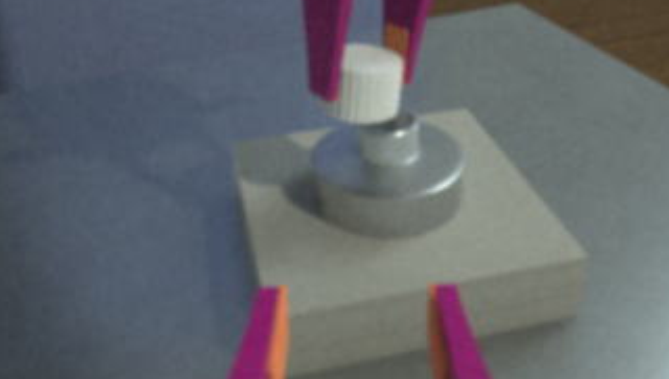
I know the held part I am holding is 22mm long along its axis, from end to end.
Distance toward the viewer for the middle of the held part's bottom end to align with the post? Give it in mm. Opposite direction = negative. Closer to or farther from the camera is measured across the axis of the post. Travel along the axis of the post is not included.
-12
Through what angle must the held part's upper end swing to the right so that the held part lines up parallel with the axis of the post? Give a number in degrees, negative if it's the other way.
-6
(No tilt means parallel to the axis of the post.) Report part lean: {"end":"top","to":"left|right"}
{"end":"top","to":"right"}
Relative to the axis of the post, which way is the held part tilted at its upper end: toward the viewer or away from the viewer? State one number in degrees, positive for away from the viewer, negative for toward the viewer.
4
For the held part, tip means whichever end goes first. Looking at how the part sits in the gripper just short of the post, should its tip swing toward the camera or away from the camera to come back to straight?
Its tip should swing 4° away from the camera.
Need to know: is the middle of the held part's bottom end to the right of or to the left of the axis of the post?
left
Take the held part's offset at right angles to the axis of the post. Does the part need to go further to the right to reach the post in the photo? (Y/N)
Y
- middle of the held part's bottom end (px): (358, 106)
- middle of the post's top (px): (387, 119)
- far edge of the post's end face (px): (386, 104)
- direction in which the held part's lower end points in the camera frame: [-0.08, 0.92, 0.39]
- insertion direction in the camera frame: [0.02, 0.89, 0.46]
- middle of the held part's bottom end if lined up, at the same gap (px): (387, 92)
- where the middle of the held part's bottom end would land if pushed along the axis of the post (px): (358, 133)
